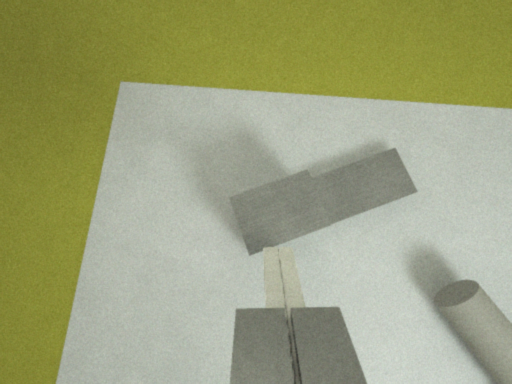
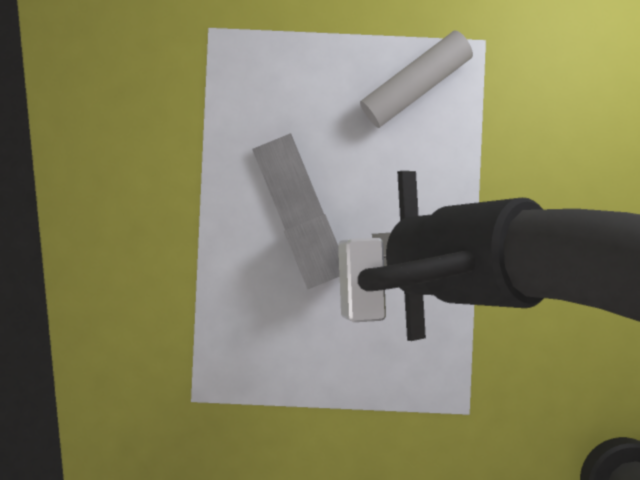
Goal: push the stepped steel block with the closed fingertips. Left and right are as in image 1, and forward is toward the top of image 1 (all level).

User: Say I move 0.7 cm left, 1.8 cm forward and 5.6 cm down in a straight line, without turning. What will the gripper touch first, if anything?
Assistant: The stepped steel block
